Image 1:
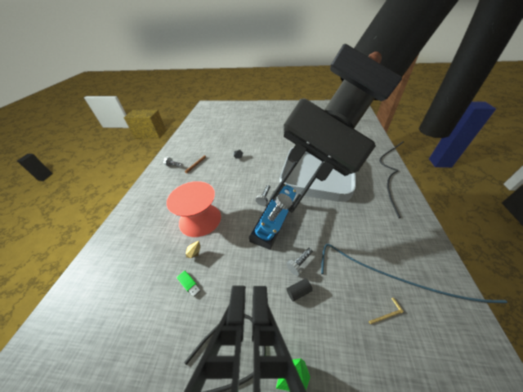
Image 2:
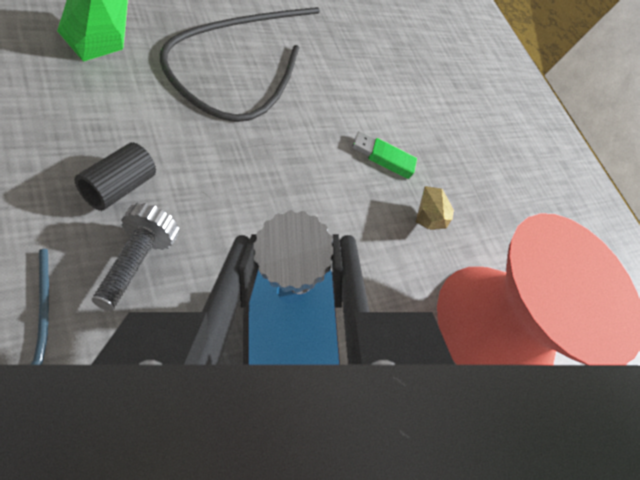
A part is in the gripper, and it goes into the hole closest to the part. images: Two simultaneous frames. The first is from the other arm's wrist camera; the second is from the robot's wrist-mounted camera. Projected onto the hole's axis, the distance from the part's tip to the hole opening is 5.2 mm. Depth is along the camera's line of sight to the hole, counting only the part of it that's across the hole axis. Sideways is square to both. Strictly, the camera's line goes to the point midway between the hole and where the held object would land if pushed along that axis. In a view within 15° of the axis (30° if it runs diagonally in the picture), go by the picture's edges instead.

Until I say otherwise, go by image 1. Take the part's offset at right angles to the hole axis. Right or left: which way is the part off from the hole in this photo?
It's off to the left.
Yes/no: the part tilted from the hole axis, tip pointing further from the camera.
No
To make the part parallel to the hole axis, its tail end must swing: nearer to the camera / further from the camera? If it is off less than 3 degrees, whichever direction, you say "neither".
Nearer
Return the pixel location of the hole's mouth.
x=272, y=220
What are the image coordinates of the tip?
x=271, y=218
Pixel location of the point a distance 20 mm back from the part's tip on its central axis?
x=277, y=210
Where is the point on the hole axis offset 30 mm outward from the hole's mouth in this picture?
x=279, y=211
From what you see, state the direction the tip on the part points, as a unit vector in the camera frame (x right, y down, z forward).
[-0.40, 0.66, 0.64]
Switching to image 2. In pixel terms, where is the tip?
x=299, y=281
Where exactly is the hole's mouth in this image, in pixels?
x=291, y=290
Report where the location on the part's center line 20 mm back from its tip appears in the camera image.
x=297, y=268
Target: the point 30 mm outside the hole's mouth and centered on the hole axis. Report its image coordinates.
x=287, y=254
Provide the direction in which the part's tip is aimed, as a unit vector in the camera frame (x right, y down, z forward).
[0.01, 0.30, 0.96]
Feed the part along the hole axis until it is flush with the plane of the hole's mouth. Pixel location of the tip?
x=300, y=287
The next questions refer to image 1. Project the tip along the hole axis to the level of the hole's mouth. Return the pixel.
x=270, y=220
